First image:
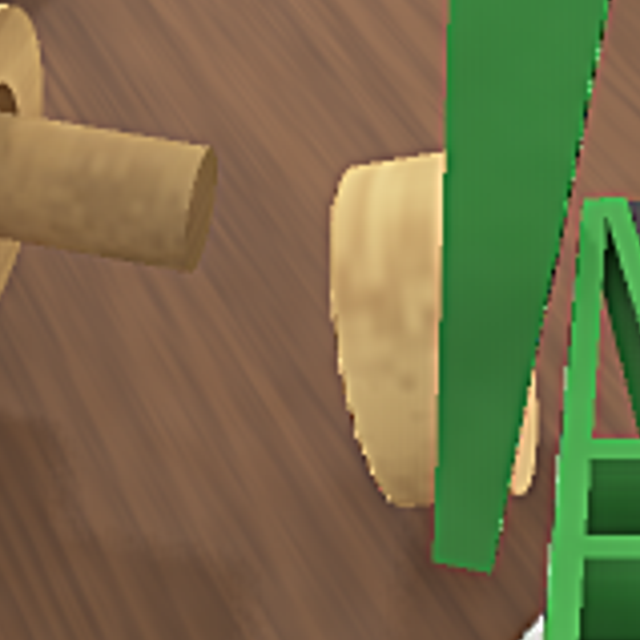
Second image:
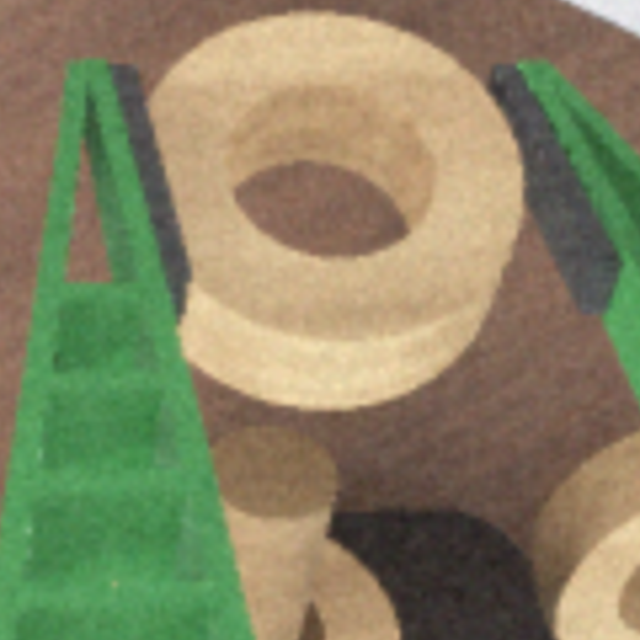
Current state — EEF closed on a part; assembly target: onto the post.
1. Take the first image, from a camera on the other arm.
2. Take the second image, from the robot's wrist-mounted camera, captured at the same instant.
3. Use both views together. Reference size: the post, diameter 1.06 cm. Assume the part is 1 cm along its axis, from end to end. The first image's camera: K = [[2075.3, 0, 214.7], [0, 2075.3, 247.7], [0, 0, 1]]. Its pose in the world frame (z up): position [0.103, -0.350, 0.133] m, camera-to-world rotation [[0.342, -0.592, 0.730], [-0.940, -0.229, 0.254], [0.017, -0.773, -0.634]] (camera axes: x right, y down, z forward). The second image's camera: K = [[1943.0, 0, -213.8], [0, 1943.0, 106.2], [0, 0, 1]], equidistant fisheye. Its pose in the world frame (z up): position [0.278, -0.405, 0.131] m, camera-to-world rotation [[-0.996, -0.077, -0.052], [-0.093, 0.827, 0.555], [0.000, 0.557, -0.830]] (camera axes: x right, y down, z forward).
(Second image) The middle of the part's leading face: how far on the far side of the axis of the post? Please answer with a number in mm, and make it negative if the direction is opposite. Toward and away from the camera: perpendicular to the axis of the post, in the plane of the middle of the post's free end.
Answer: +8.5
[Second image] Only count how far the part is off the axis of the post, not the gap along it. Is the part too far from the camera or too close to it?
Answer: Too far from the camera, by 8.5 mm.
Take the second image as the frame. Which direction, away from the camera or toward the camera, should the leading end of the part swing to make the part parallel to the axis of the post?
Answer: Toward
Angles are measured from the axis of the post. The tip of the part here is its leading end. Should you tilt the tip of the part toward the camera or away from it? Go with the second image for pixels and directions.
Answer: toward
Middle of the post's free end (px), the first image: [200, 210]
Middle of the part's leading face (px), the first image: [379, 336]
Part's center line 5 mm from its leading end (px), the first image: [437, 328]
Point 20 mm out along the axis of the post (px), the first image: [437, 251]
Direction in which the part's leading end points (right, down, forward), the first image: [-0.94, 0.15, 0.31]
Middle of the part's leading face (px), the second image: [313, 243]
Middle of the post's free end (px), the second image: [272, 472]
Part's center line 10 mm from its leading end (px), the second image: [330, 168]
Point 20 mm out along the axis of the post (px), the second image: [315, 271]
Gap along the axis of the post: 16.1 mm
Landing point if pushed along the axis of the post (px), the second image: [280, 401]
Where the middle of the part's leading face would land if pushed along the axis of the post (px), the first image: [192, 301]
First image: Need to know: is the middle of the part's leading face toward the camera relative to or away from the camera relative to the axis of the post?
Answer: Away
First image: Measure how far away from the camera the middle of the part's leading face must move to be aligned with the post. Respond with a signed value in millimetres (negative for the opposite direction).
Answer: -3.6
